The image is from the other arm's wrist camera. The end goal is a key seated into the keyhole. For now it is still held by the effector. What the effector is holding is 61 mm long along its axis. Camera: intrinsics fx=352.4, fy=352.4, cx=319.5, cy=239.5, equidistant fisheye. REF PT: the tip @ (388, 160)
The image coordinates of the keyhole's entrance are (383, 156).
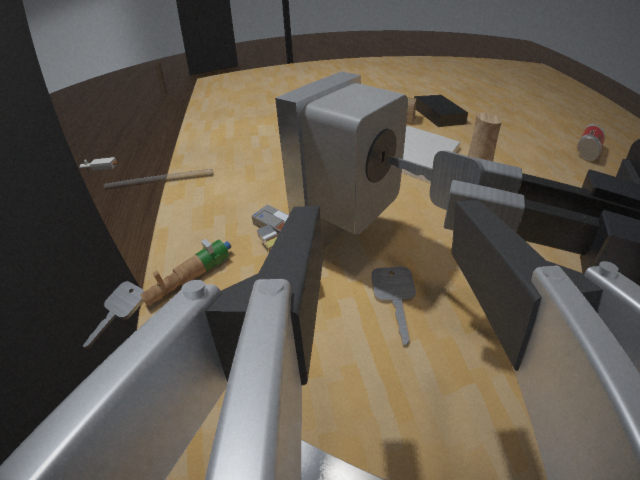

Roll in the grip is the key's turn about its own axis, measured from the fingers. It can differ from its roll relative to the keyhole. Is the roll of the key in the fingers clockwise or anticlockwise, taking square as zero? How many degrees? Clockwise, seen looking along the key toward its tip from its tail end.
Hard to tell from this view: somewhere between 34° clockwise and 8° anticlockwise. A closer look or another angle would help.
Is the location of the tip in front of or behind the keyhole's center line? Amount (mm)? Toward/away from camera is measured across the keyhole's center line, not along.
0.0 mm
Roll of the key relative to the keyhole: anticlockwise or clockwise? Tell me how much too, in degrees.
Hard to tell from this view: probably between 39° clockwise and 4° anticlockwise. A closer look or another angle would help.
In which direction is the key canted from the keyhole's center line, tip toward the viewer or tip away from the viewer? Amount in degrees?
Away, 21°
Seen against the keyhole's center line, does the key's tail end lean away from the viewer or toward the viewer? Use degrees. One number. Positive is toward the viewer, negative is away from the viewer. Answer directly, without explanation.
21
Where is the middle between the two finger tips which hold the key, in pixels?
(450, 189)
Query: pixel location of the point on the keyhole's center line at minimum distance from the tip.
(388, 158)
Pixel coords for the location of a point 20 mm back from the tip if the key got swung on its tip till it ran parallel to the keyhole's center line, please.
(420, 172)
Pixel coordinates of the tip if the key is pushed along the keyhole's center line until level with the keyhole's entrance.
(382, 158)
